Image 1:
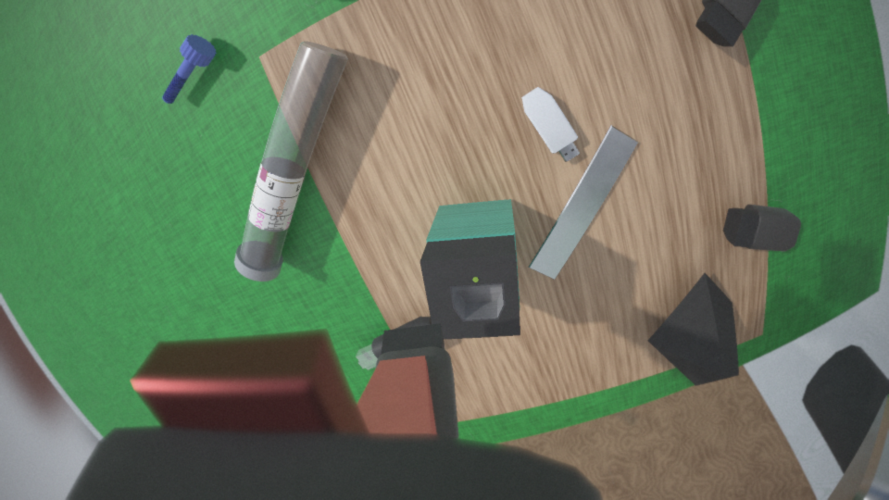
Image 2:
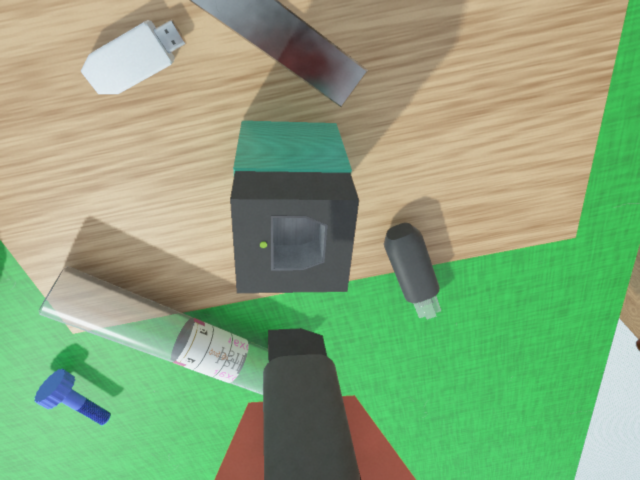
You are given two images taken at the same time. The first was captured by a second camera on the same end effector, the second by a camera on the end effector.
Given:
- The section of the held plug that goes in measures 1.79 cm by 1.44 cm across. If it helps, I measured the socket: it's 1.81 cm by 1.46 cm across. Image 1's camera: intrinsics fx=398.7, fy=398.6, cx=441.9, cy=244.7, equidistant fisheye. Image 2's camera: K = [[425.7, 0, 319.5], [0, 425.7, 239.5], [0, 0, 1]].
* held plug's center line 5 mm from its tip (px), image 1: (415, 354)

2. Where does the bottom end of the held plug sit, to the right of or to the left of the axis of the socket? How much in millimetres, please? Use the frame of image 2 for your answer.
2.9 mm left

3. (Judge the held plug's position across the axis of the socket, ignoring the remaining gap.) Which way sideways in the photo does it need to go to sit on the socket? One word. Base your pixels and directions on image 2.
right

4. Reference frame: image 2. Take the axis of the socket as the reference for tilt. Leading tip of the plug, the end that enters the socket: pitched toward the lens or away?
Away

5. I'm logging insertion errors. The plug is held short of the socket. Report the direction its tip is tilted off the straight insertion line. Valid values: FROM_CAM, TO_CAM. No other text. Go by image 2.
FROM_CAM
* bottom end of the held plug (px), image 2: (295, 354)
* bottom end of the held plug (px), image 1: (416, 343)
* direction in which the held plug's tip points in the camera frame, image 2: [-0.13, -0.45, 0.89]

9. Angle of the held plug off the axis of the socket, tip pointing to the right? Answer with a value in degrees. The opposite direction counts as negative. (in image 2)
-3

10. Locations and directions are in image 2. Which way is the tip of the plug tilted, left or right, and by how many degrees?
Left, 3 degrees
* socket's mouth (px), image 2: (298, 244)

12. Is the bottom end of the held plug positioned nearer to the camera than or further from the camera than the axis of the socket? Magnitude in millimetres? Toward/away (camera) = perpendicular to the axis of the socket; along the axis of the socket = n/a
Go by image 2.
18.6 mm further

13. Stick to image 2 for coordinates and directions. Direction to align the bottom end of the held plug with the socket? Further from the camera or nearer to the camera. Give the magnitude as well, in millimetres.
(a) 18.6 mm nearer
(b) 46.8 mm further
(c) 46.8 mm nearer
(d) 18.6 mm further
a
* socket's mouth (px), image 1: (478, 303)
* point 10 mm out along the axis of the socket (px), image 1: (477, 318)
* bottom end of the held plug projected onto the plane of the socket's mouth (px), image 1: (427, 302)
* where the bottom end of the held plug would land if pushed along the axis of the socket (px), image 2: (292, 292)
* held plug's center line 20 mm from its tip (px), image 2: (301, 415)
